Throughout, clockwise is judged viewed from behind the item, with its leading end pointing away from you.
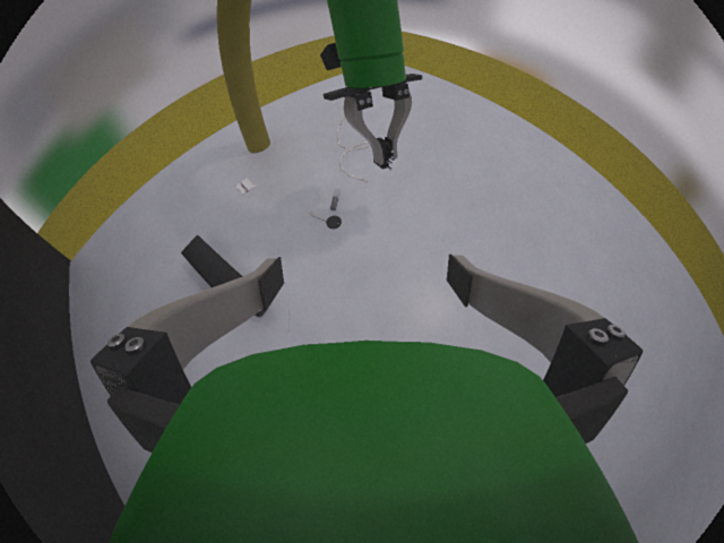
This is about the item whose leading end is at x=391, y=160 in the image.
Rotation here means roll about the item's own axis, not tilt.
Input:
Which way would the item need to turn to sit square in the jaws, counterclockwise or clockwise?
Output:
Clockwise
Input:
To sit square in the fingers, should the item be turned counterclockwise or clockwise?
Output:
Clockwise
